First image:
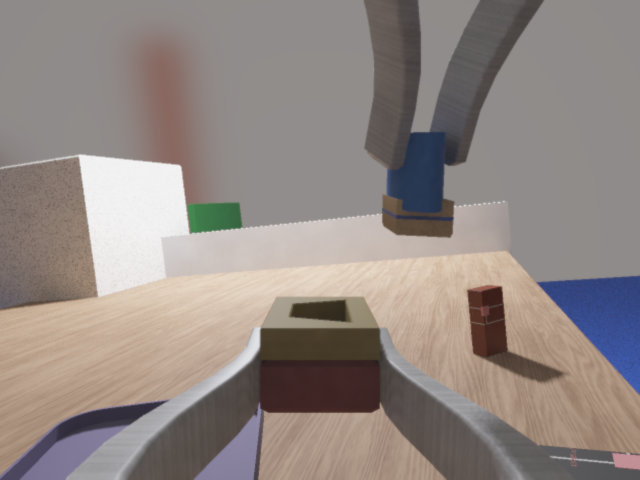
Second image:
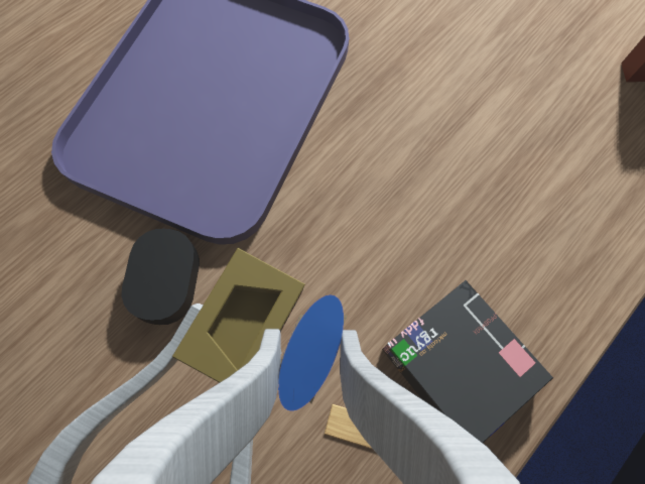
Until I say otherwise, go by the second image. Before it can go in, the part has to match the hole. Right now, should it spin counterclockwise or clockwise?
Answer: clockwise
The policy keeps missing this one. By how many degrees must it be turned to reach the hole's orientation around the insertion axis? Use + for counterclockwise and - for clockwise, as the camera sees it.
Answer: -5°
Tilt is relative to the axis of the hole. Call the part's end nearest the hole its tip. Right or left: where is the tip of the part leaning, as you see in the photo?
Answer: right
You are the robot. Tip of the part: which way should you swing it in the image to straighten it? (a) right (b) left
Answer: b
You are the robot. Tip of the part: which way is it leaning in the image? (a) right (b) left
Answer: a
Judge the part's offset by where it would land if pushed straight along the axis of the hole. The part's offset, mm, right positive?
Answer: 25.4 mm
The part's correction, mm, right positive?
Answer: -25.4 mm
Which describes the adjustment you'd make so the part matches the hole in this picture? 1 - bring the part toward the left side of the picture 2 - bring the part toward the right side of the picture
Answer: 1
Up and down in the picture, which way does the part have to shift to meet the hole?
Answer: Up
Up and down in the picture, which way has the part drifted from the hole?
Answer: Down
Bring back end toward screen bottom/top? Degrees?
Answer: Toward screen top, 6°
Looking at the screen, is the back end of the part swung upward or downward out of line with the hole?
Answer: downward
